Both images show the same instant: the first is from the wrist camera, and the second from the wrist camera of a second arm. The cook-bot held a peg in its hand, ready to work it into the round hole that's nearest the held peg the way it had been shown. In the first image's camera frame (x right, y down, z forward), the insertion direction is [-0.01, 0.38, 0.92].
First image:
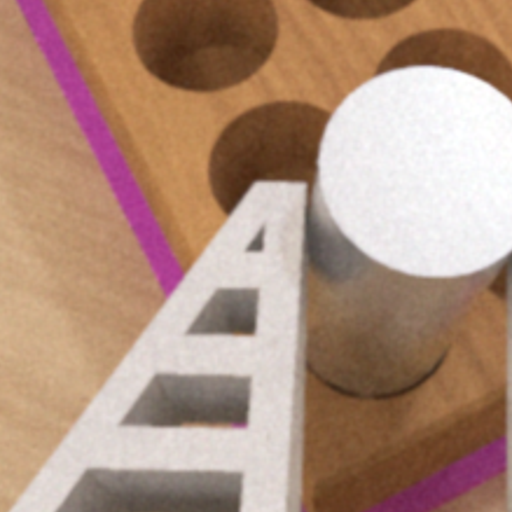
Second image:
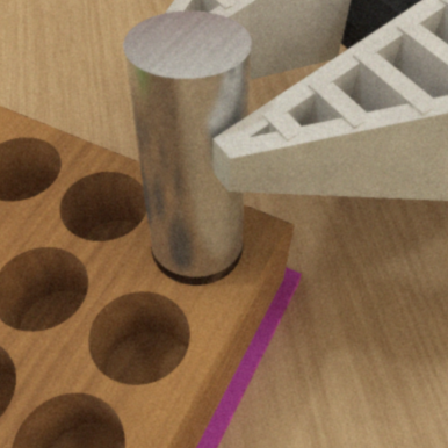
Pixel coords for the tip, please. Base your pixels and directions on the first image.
[372, 315]
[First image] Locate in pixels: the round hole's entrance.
[372, 321]
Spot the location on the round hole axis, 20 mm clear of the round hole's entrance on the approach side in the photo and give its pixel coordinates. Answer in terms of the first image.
[373, 258]
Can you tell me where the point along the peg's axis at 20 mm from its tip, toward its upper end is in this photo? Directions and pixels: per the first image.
[393, 263]
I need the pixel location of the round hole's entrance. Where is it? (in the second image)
[197, 245]
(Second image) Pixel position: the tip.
[196, 240]
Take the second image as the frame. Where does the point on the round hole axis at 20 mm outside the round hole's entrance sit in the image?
[194, 186]
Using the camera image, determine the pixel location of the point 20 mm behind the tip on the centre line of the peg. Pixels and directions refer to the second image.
[193, 169]
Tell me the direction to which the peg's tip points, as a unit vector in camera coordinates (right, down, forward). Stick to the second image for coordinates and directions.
[0.00, 0.64, 0.77]
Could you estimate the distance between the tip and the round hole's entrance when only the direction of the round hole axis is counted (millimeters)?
2
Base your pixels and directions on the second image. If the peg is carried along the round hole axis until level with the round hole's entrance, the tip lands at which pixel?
[197, 245]
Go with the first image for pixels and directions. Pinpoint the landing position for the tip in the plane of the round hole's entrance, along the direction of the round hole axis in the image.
[372, 321]
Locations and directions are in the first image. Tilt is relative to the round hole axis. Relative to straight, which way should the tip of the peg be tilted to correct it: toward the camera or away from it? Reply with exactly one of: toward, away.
toward
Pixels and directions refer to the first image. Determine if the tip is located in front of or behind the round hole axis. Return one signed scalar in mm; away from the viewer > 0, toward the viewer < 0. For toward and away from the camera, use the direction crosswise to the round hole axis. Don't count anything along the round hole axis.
0
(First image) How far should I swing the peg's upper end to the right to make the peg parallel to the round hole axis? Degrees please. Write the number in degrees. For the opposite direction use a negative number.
-6
